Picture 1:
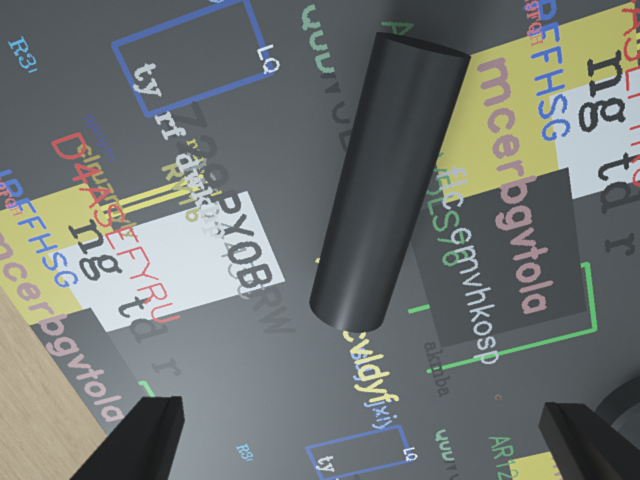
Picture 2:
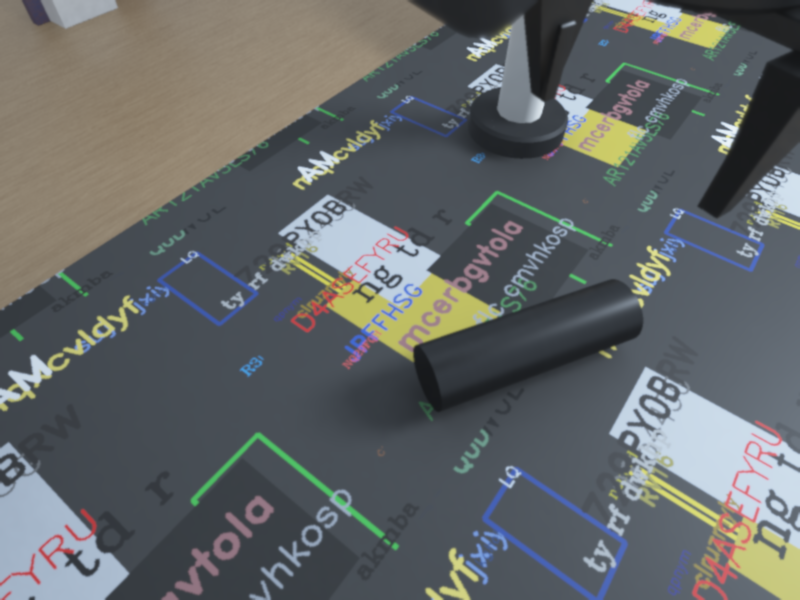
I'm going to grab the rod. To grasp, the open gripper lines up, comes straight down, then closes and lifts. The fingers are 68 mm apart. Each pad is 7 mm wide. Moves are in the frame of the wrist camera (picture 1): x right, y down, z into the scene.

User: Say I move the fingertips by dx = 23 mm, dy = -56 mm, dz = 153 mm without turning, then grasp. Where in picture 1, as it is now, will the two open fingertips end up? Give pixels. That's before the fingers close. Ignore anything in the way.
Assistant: (313, 189) and (456, 192)

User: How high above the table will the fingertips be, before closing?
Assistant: 22 mm

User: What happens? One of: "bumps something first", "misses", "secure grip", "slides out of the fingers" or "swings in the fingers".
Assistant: secure grip

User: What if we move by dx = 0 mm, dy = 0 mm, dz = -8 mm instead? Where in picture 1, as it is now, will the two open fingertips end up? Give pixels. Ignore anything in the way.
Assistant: (172, 421) and (558, 427)

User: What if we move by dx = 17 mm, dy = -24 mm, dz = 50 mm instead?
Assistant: (287, 269) and (526, 273)
